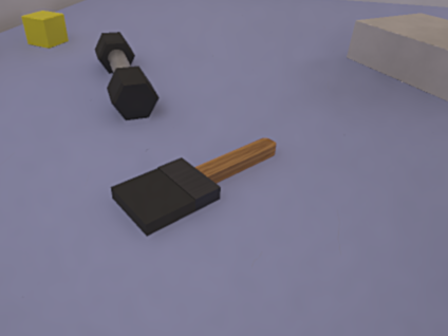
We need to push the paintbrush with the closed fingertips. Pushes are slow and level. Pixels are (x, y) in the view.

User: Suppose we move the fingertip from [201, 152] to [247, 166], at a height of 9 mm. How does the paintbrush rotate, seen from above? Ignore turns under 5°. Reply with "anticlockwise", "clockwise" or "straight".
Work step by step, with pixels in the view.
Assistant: In the view, it goes mostly right.
The center of mass is at [193, 180].
The push's line passes above the center of mass.
Pushing right, above the center of mass, turns it clockwise.
Answer: clockwise
